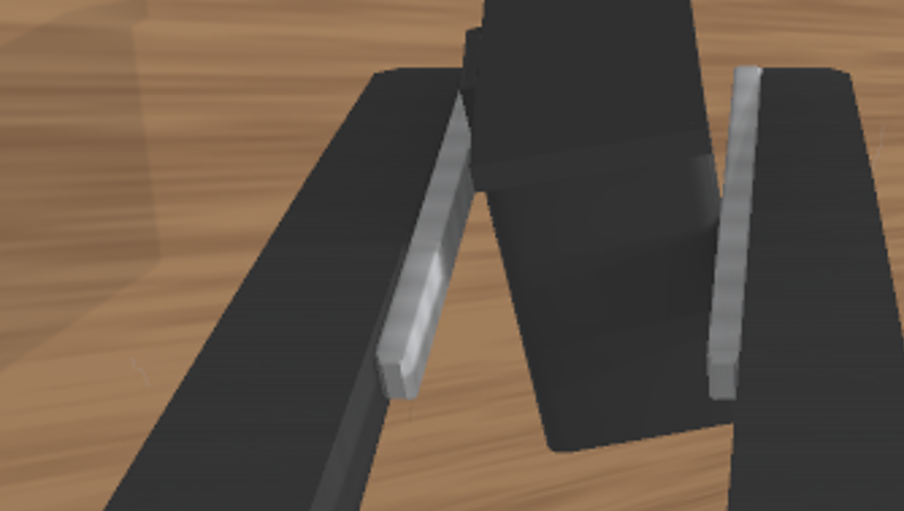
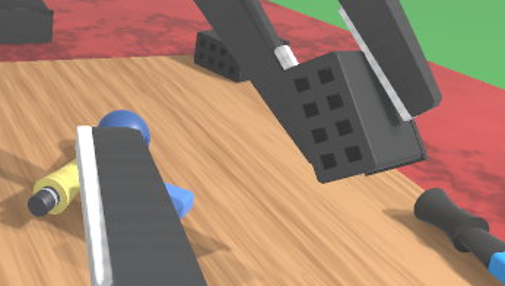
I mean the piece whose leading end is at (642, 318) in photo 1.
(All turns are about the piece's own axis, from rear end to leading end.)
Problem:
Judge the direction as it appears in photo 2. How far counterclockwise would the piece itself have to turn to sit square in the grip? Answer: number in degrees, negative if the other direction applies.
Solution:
9
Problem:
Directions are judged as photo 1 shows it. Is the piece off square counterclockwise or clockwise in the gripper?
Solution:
Counterclockwise
